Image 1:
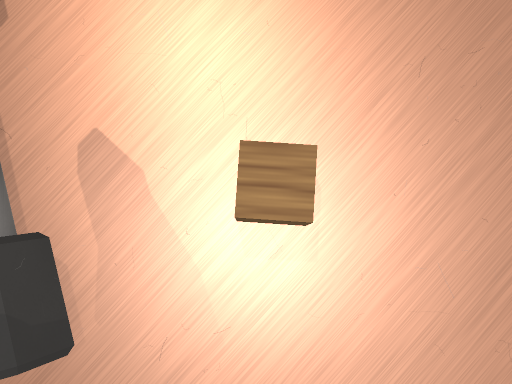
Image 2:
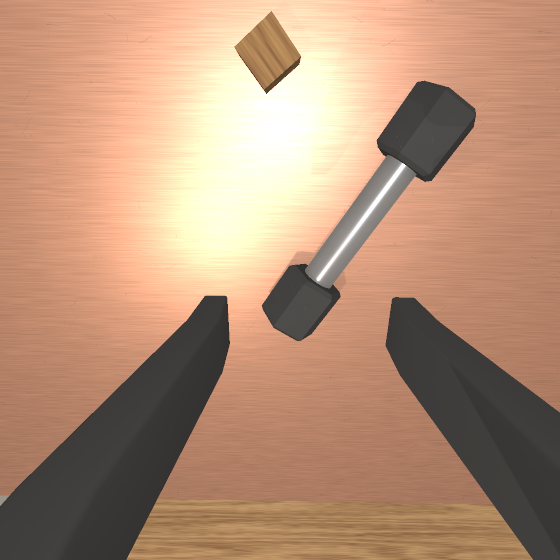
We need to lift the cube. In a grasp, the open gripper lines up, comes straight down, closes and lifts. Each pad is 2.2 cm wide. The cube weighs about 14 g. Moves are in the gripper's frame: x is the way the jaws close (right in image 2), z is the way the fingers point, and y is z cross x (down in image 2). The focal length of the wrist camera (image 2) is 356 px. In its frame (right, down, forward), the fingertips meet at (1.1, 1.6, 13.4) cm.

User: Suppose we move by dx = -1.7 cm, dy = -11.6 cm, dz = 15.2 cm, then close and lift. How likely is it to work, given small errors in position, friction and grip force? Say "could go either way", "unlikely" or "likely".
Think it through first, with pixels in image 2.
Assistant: Open fingertips: (227, 48) and (320, 48)
Their height above the table: 0.7 cm
Way in: clear.
The fingers overlap it by 2.1 cm from their tips.
Width at the pads: 3.9 cm
Once gripped, the pads press on it head-on.
Weight: about 14 g
Center of mass: (268, 56), 0.5 cm horizontally from the middle of where it's gripped
The pads can hold that.
Answer: likely
